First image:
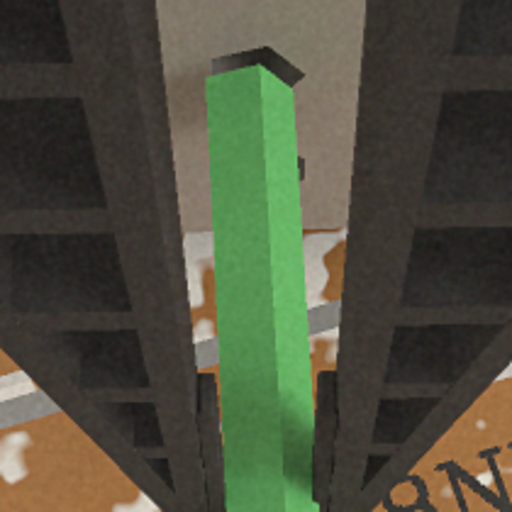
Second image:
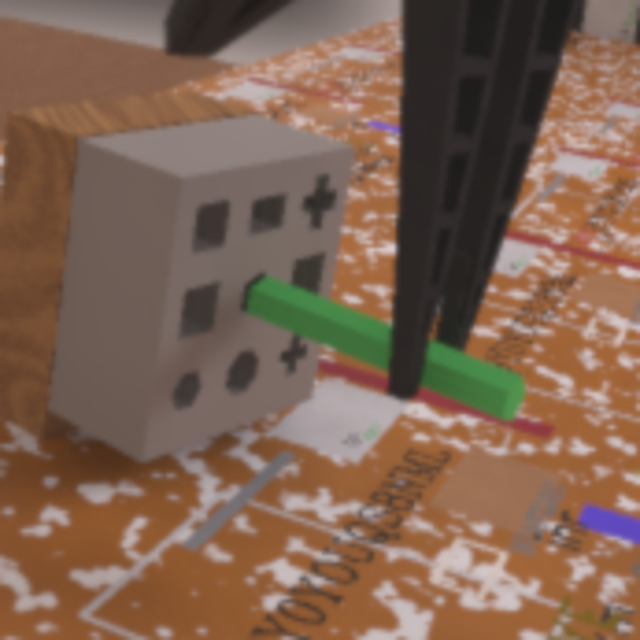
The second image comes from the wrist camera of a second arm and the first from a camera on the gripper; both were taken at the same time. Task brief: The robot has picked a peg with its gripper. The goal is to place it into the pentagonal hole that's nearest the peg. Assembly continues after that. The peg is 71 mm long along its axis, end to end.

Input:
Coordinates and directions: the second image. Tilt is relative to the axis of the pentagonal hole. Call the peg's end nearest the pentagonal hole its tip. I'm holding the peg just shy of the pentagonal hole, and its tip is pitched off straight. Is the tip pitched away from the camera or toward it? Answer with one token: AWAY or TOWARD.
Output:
TOWARD
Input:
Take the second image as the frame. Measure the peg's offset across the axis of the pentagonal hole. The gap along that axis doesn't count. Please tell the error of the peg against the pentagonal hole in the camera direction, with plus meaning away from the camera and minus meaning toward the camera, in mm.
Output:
-1.0 mm
